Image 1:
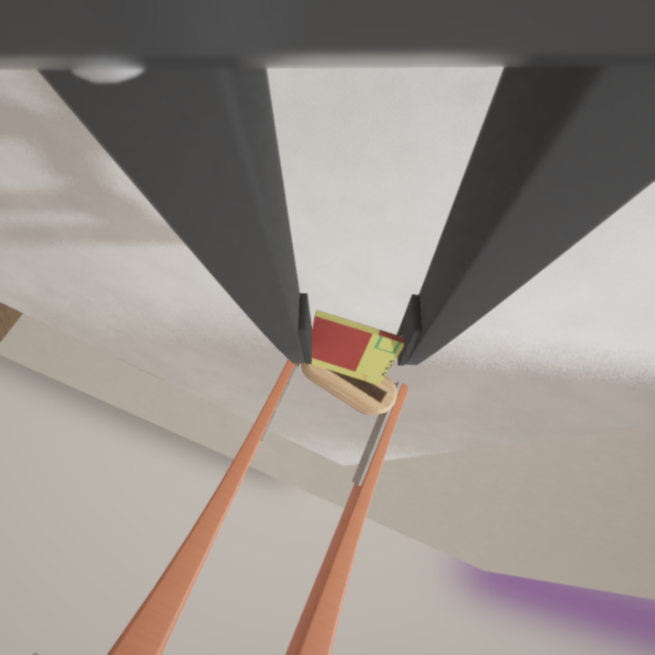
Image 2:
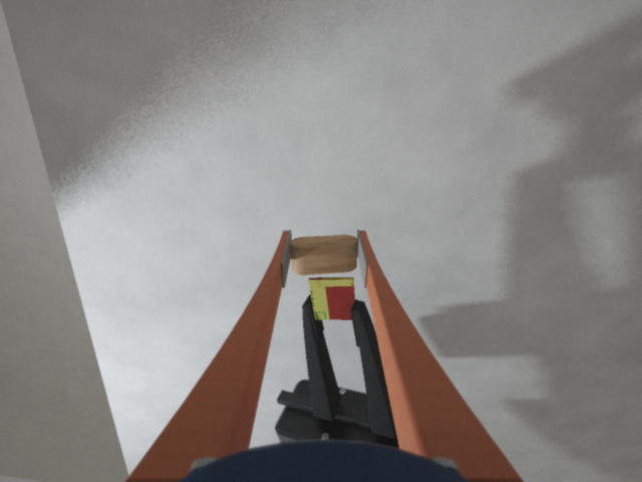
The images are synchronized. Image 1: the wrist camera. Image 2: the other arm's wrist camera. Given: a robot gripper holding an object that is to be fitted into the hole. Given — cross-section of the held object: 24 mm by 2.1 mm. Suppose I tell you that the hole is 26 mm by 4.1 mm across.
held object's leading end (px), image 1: (343, 371)
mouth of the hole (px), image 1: (350, 375)
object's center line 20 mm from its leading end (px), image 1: (353, 345)
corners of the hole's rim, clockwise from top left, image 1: (319, 349), (386, 392), (380, 402), (313, 359)
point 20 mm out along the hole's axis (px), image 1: (360, 368)
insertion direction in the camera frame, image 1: [-0.10, 0.21, 0.97]
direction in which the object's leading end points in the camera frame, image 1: [-0.09, 0.44, 0.89]
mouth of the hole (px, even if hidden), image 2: (324, 269)
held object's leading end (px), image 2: (330, 278)
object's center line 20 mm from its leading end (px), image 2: (334, 304)
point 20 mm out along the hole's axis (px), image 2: (325, 301)
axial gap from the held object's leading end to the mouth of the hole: 5.3 mm
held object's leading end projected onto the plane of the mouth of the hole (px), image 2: (330, 269)
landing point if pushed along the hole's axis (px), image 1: (341, 372)

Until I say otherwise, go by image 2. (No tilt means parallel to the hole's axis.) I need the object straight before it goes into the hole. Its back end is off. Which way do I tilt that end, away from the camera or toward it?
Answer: Toward the camera.

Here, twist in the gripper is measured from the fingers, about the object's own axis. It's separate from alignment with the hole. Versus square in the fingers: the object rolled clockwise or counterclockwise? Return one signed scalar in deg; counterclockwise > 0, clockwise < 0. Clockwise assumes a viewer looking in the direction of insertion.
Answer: -15

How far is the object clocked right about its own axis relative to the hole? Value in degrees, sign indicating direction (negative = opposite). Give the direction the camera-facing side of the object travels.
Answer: -14

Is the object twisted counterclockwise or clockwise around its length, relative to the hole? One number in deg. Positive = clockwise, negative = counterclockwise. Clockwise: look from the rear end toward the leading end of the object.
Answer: -14

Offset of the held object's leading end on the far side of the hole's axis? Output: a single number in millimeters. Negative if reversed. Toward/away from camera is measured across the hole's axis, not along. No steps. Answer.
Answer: -0.3

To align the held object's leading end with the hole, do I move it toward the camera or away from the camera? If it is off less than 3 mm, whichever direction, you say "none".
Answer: none

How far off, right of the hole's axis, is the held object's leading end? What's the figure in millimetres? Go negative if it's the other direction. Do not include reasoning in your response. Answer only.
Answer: 3.1

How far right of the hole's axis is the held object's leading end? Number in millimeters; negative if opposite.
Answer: 3.1
